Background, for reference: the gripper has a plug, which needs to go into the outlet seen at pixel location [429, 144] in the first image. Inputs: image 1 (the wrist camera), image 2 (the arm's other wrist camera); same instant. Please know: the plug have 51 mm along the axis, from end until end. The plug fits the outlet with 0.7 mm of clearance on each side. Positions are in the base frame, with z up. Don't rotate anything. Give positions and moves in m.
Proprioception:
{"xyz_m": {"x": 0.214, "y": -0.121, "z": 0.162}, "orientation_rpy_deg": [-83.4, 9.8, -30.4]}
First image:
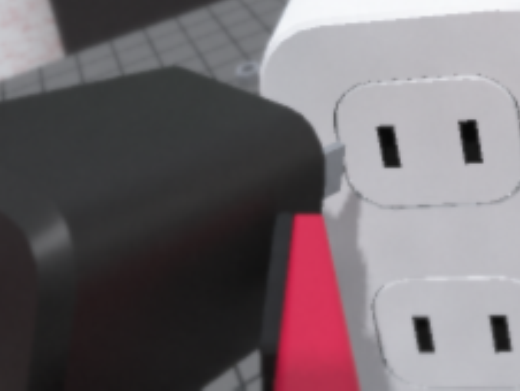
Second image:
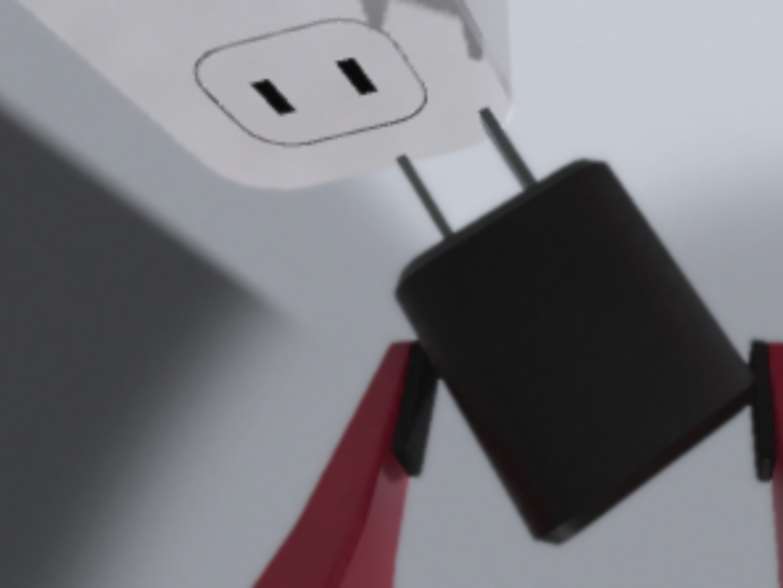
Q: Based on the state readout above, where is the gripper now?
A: {"x": 0.214, "y": -0.121, "z": 0.162}
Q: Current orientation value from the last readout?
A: [-83.4, 9.8, -30.4]
